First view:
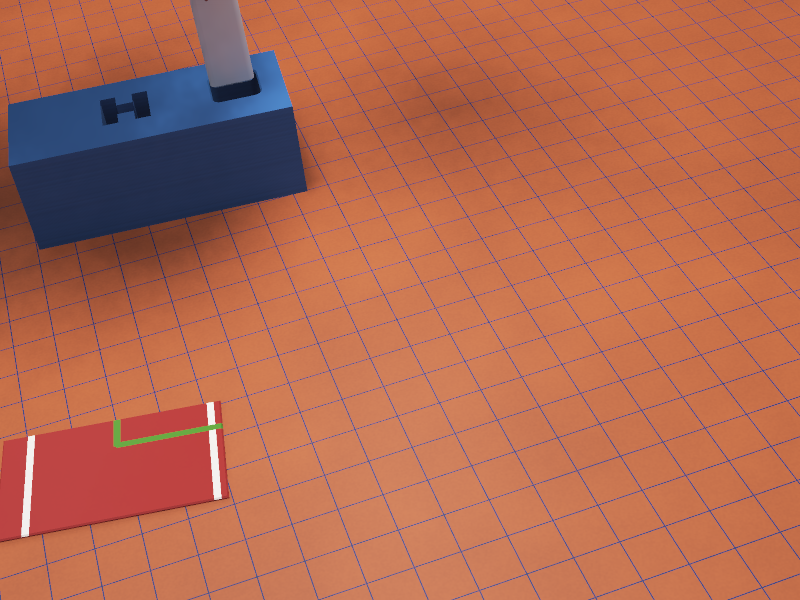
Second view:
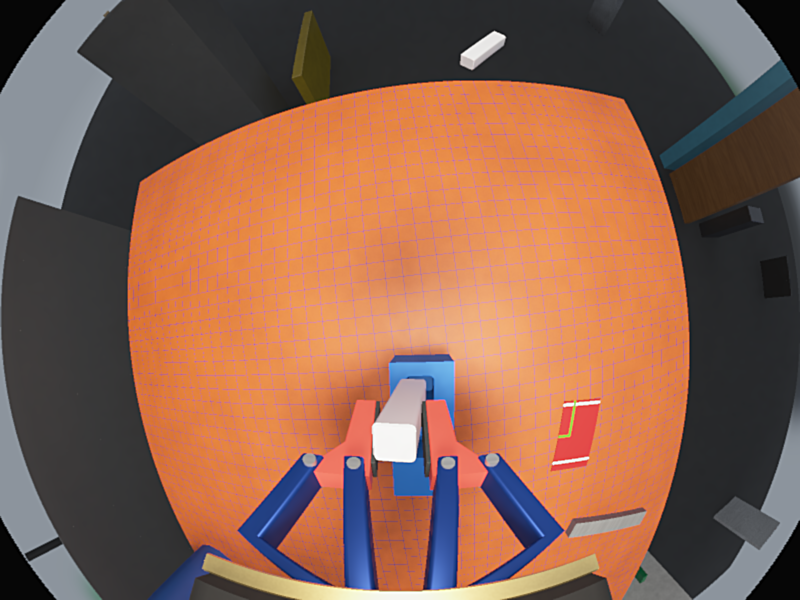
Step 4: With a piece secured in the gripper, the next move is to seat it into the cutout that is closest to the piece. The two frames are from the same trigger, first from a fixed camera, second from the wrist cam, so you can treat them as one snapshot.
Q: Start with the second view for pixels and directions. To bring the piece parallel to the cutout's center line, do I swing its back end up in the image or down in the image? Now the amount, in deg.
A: Up, 1°
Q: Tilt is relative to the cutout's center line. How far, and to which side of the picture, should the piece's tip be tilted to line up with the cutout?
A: 3° to the left
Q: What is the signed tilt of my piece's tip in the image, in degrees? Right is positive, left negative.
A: 3°
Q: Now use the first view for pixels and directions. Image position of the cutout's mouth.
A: x=234, y=85
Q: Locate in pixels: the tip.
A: x=230, y=74
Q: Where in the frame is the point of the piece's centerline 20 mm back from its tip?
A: x=217, y=18
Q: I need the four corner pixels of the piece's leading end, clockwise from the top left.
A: x=209, y=69, x=248, y=61, x=252, y=80, x=213, y=88
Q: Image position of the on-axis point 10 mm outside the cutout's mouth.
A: x=228, y=58
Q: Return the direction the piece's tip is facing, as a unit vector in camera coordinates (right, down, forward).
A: [0.12, 0.77, 0.63]
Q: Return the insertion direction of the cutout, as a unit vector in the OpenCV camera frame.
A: [0.09, 0.74, 0.67]
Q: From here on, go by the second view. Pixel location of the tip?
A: x=412, y=391
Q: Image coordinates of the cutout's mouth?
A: x=419, y=390
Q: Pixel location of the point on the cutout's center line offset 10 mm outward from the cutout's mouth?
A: x=419, y=394
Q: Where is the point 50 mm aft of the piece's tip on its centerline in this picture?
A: x=400, y=425
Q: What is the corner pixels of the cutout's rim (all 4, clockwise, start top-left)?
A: x=405, y=376, x=433, y=376, x=433, y=402, x=406, y=403
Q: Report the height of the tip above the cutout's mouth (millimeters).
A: 1.7 mm
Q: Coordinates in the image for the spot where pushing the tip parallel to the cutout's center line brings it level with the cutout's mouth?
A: x=412, y=390
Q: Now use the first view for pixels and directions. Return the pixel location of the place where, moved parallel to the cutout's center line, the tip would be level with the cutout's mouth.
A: x=231, y=79
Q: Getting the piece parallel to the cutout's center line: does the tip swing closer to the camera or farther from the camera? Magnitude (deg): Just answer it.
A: Farther, 3°
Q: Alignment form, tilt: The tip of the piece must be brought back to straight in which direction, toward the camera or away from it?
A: The tip must be brought back 3° away from the camera.
